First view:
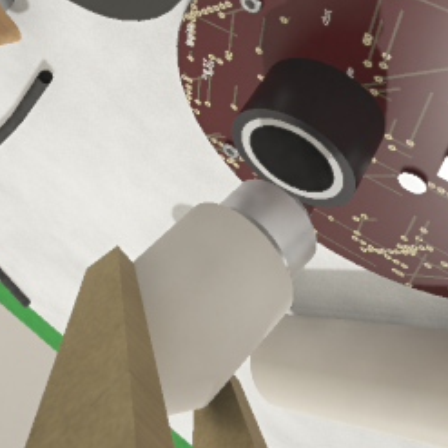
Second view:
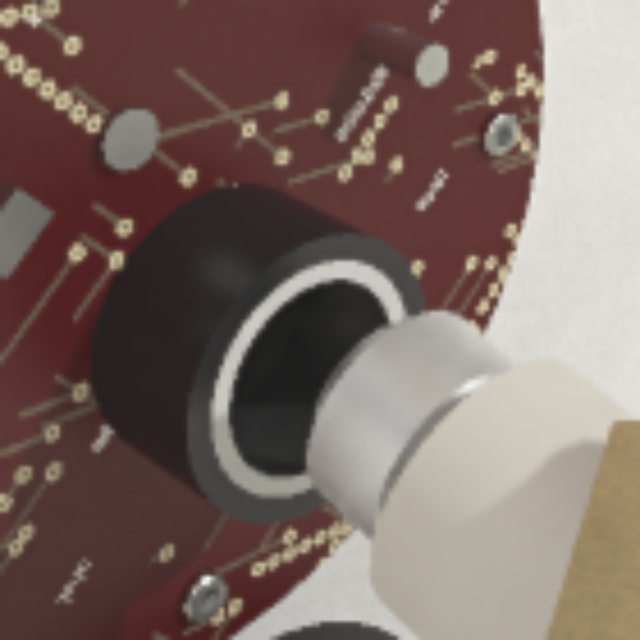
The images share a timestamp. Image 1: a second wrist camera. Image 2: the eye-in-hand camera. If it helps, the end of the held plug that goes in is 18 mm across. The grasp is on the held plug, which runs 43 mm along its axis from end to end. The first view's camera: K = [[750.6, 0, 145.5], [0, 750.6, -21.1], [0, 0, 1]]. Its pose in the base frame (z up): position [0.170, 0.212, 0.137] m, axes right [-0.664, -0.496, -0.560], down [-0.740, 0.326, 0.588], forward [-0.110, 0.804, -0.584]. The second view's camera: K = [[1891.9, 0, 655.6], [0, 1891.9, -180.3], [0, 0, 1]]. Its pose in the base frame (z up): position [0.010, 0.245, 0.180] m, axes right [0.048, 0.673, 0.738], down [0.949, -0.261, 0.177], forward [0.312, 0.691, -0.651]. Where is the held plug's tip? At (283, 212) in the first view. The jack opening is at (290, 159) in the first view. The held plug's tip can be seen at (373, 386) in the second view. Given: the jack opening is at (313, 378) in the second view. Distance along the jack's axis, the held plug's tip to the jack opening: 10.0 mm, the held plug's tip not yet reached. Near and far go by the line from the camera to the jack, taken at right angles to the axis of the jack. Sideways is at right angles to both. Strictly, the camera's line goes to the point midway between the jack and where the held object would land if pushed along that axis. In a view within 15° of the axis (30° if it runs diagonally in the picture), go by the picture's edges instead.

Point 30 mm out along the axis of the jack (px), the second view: (548, 518)
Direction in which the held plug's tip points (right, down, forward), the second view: [-0.72, -0.39, 0.58]
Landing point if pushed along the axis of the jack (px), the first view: (306, 173)
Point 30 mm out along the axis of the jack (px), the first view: (212, 285)
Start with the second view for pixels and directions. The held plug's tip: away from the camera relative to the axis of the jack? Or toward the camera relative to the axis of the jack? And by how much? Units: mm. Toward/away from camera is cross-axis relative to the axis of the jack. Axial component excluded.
Toward, 3.6 mm
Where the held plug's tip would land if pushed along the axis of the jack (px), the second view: (300, 344)
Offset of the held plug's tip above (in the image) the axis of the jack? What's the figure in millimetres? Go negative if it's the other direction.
1.9
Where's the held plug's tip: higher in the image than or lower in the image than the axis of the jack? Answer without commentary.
Higher
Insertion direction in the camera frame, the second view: [-0.74, -0.18, 0.65]
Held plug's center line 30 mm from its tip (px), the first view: (177, 320)
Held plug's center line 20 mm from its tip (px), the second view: (533, 530)
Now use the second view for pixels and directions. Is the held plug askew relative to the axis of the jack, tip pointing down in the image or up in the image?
Up
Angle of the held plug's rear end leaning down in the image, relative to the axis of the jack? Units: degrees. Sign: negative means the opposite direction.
9
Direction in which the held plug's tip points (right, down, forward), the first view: [0.69, -0.40, 0.61]
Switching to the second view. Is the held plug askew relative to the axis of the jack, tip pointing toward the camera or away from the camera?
Toward
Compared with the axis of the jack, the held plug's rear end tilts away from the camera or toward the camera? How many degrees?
Away, 9°
